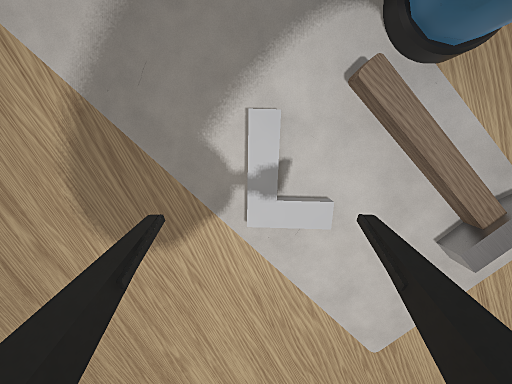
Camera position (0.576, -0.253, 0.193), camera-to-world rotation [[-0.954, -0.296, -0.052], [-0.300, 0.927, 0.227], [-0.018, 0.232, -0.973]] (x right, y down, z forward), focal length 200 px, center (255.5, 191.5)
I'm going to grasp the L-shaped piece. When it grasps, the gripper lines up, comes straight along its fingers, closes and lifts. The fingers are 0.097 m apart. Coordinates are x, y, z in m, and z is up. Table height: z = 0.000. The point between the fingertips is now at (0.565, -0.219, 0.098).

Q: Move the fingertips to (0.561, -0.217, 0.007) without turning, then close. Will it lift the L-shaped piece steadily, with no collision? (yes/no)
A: yes

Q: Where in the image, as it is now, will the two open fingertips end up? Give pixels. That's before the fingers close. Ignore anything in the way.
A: (212, 185) and (314, 185)

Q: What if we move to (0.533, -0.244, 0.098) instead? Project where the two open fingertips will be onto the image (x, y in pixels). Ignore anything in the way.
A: (239, 190) and (440, 189)

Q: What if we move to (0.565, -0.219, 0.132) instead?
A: (118, 252) and (405, 253)

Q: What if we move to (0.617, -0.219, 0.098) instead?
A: (63, 187) and (259, 186)

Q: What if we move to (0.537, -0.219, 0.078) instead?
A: (225, 218) and (384, 218)

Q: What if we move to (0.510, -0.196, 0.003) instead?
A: (257, 219) and (353, 219)

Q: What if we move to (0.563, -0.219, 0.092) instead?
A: (174, 214) and (356, 214)

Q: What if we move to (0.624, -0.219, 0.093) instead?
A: (58, 181) and (245, 180)
